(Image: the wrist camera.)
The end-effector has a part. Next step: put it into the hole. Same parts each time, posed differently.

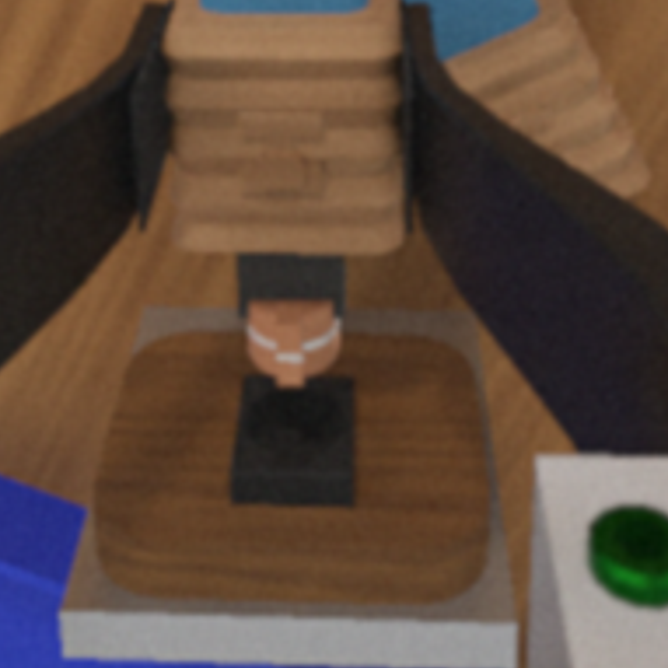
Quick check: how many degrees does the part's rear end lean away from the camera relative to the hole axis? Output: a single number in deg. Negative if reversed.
0
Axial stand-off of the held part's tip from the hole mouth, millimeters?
12 mm

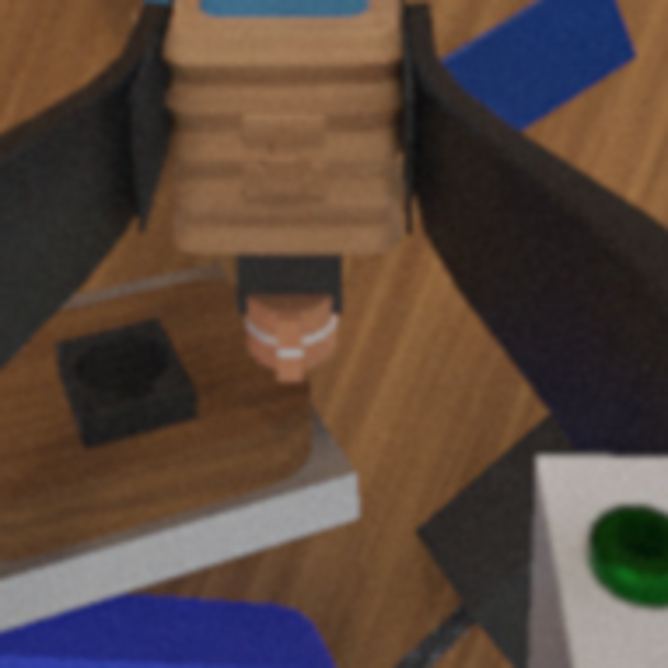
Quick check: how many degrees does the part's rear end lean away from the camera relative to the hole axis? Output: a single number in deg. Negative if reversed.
-6
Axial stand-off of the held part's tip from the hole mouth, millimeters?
9 mm

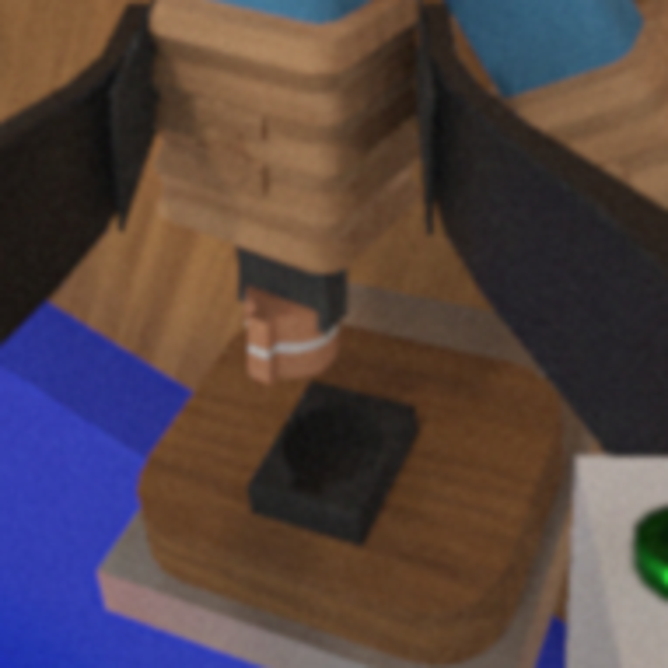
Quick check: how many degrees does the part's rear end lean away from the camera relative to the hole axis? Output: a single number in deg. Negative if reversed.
4
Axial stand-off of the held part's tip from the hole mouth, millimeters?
13 mm

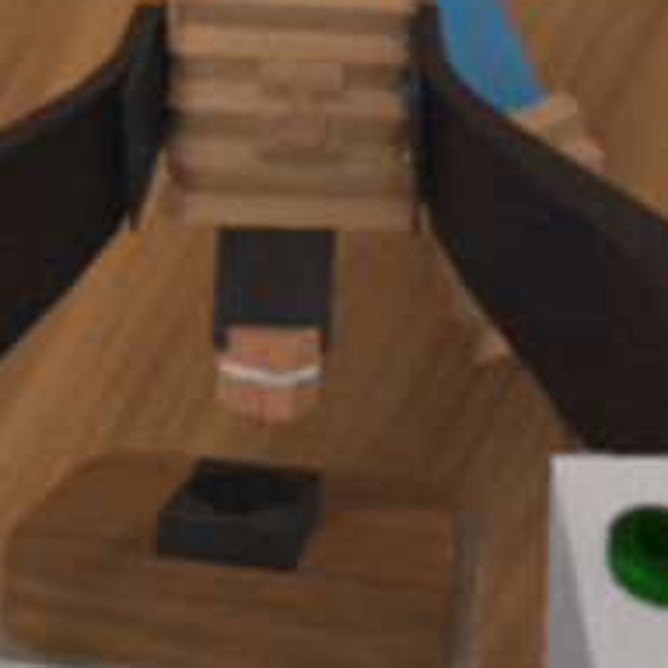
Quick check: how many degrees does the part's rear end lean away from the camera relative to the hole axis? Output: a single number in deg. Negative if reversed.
0
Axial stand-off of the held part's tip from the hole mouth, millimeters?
11 mm

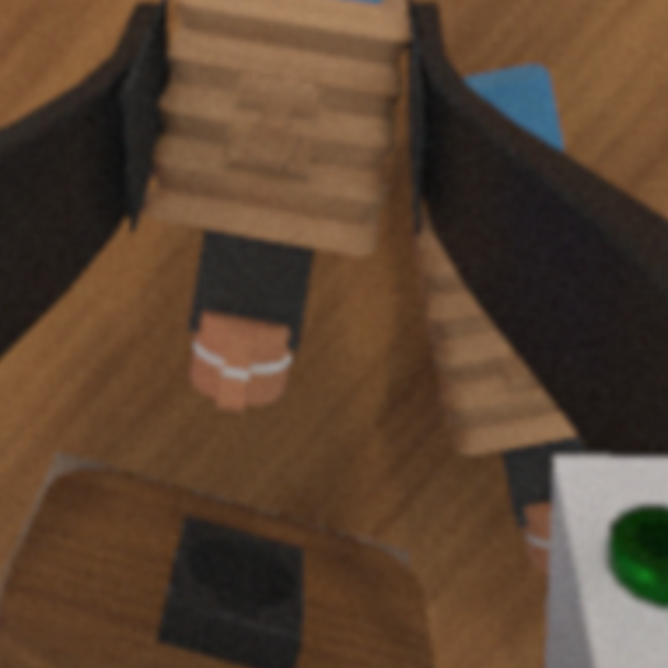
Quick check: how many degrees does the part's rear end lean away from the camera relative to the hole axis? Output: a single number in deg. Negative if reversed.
-2
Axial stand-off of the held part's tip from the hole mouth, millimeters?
21 mm

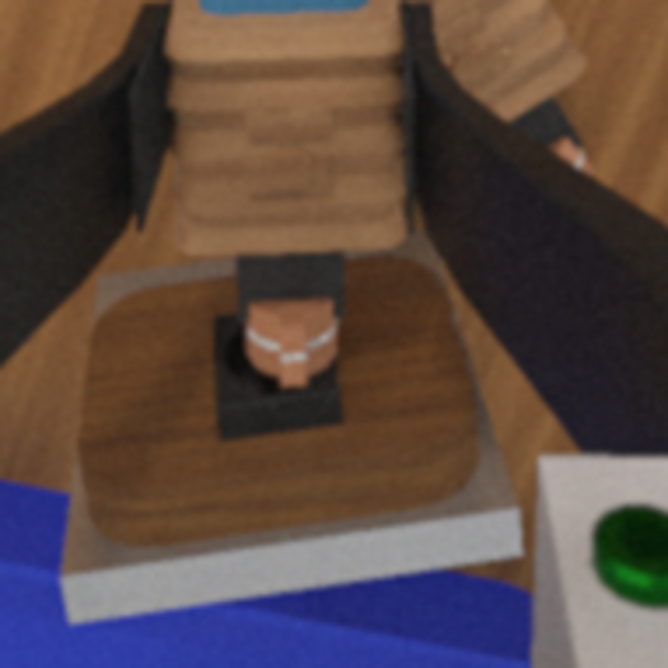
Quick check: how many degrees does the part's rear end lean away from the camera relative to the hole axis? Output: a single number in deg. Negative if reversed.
0
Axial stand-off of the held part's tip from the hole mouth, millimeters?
1 mm

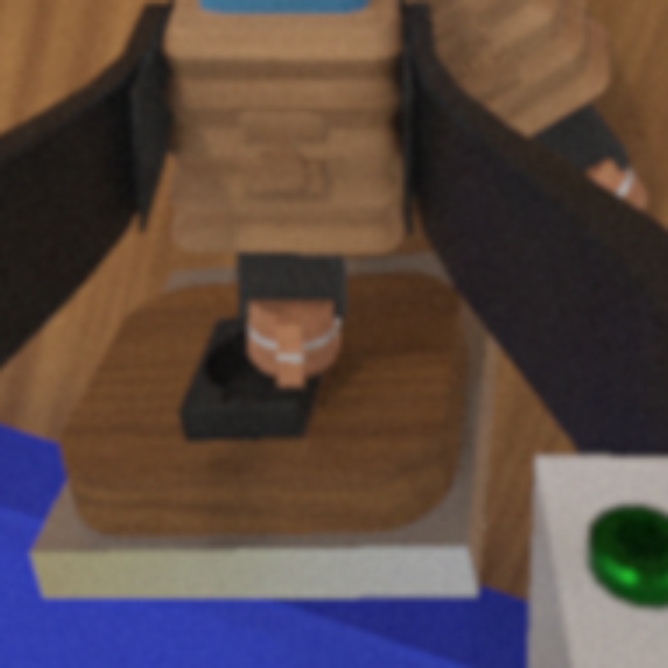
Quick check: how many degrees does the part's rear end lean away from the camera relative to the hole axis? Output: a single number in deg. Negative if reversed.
-4
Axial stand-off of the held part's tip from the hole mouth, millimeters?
1 mm

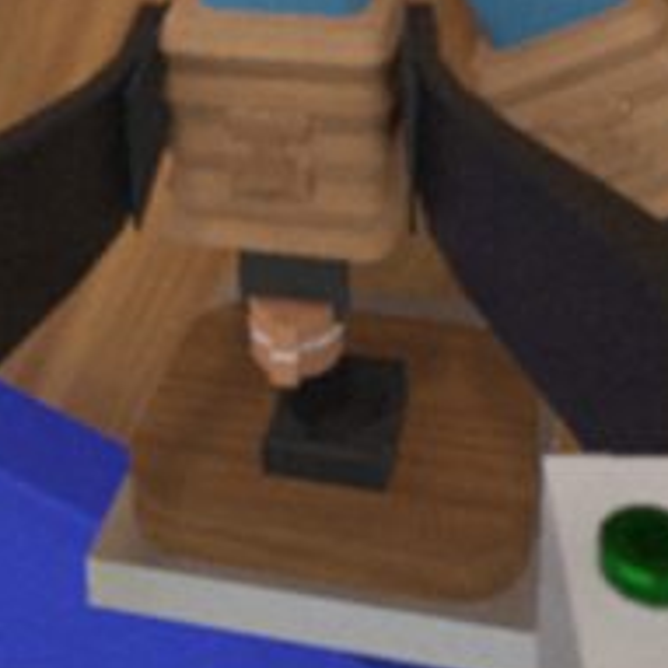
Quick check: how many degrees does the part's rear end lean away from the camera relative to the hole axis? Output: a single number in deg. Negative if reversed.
0
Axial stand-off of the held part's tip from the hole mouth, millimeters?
6 mm
